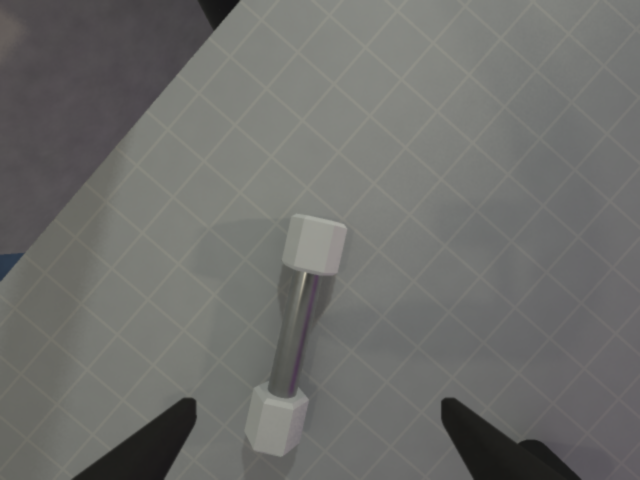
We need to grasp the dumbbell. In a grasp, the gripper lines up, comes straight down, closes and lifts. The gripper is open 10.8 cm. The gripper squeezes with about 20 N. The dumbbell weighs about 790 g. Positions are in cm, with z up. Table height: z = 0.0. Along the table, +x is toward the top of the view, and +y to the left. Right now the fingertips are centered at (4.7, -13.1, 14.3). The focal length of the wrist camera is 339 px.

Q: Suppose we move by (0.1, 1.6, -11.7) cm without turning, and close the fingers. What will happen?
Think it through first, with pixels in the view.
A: Open fingertips: (230, 329) and (367, 329)
Their height above the table: 2.7 cm
Way in: clear.
The fingers overlap it by 0.5 cm from their tips.
They meet a corner or a slope.
That's too steep for friction to hold.
Answer: It slips out of the fingers as they lift.
